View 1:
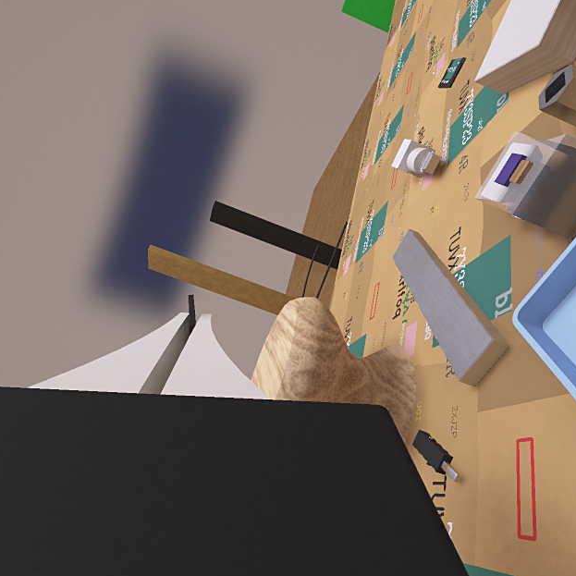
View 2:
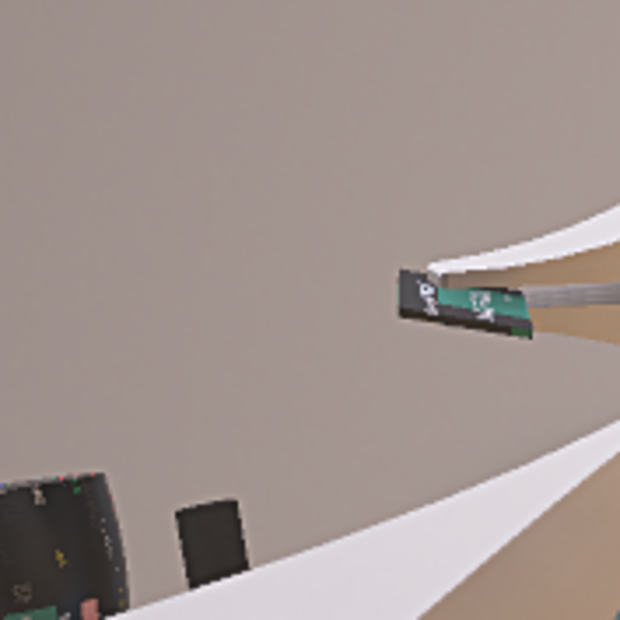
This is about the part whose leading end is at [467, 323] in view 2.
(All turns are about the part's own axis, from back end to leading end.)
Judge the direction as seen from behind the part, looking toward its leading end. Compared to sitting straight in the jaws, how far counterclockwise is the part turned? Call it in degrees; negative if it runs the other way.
10

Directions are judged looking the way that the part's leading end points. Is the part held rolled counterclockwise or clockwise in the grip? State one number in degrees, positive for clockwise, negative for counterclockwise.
-10

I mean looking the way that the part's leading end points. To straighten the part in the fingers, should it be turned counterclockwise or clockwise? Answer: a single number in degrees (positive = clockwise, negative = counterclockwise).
10

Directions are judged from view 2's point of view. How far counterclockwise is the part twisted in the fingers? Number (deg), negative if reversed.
-10
